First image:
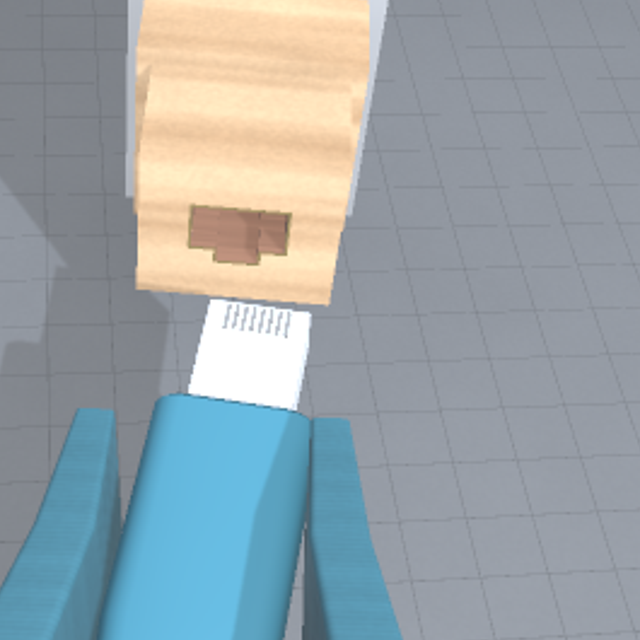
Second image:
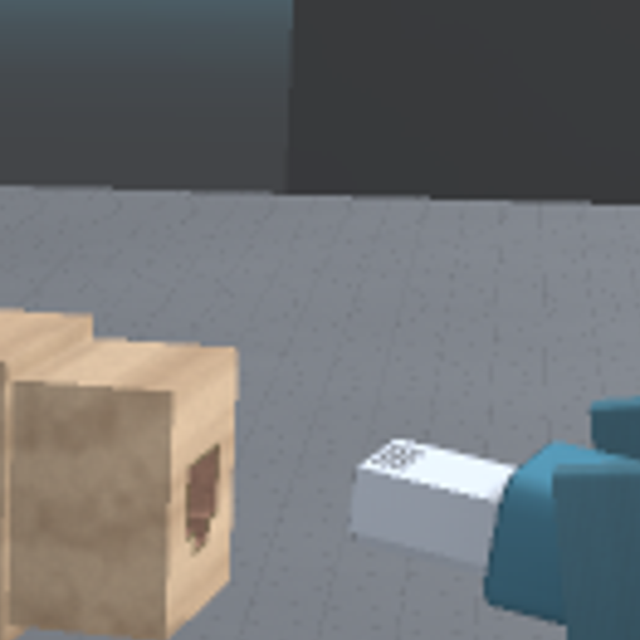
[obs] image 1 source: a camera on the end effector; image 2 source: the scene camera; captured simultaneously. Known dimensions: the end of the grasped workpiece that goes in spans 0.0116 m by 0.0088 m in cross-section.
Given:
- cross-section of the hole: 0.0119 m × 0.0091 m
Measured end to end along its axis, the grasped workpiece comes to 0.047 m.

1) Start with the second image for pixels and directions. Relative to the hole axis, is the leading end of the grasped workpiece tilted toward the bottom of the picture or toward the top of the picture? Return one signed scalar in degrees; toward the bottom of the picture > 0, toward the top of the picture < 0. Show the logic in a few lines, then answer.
Leading end at (370, 483)
10 mm back along its center line: (467, 508)
If it were straight, that would be at (472, 491)
The difference has a component of 16.7 px toward the bottom of the picture
At about 10.29 px/mm, that's 16.7 / 10.29 = 1.6 mm
Its tail end leans asin(1.6 / 10) = 9° that way, so its leading end points toward the top of the picture
Answer: -9
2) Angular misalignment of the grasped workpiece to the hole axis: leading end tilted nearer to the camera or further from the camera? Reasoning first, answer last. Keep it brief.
If it were straight, the grasped workpiece would be seen about 79° from end-on
It's seen about 74° from end-on
Its tail end leans 79 - 74 = 5° nearer to the camera, so its leading end points further from the camera
Answer: further
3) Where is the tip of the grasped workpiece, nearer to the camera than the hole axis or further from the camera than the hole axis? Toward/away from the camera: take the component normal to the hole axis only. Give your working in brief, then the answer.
The second image: leading end at (370, 483), hole at (202, 491)
The first image: leading end at (260, 320), hole at (239, 230)
Let g be the gap along the axis, d the offset away from the second image's camera, and s the offset downward in the second image
s ≈ -2.2 mm
In the second image it looks 16.3 mm out along the axis: 0.97 g + 0.24 d = 16.3
In the first image it looks 3.3 mm across the axis (right is positive): 0.97 d - 0.23 s = 3.3
Solving: g = 16.1 mm, d = 2.9 mm
Answer: further
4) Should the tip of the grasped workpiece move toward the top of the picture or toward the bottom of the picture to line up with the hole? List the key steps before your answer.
Leading end at (370, 483), hole at (202, 491)
Gap along the axis ≈ 16.0 mm
Pushed straight in, it lands at (211, 470)
Its miss has a component of 21.7 px toward the top of the picture
Scale that way ≈ 10.01 px/mm
Offset = 21.7 / 10.01 = 2.2 mm
Answer: down
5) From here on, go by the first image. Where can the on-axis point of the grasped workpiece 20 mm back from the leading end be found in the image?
(228, 469)
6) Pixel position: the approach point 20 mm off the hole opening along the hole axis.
(229, 352)
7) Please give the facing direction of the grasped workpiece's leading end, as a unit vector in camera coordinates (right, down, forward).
[0.17, -0.80, 0.57]
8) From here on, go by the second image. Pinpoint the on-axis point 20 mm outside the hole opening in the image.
(403, 508)
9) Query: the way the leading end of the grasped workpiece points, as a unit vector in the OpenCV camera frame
[-0.87, -0.25, 0.43]
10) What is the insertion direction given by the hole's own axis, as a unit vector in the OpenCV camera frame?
[-0.93, -0.09, 0.35]
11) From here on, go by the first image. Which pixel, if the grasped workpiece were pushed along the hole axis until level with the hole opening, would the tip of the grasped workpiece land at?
(266, 224)
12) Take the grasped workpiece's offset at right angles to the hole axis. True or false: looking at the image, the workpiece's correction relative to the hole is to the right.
False
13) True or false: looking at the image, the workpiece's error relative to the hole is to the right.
True
